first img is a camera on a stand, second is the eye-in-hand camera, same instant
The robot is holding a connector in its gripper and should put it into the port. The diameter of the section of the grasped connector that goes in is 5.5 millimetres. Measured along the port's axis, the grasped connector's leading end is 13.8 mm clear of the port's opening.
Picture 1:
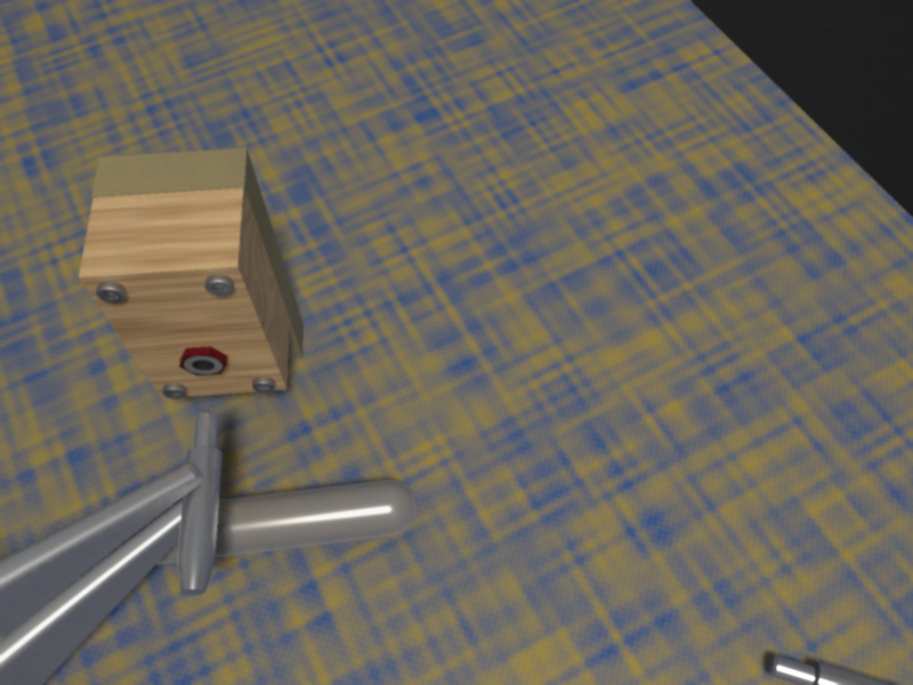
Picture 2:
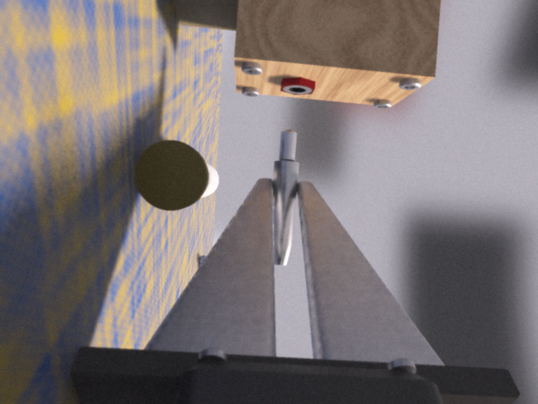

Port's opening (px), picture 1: (203, 365)
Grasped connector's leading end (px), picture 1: (207, 414)
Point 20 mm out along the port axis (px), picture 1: (197, 433)
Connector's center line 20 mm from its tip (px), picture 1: (201, 486)
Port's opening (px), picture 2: (297, 89)
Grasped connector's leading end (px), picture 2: (289, 130)
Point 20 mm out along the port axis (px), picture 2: (292, 148)
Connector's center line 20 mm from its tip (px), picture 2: (284, 188)
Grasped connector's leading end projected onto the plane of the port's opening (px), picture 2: (292, 90)
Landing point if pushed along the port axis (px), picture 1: (211, 367)

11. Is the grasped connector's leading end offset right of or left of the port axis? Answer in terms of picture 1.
Right

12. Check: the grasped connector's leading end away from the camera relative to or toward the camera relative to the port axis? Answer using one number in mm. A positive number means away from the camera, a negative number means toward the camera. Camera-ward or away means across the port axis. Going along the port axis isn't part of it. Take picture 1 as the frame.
1.0
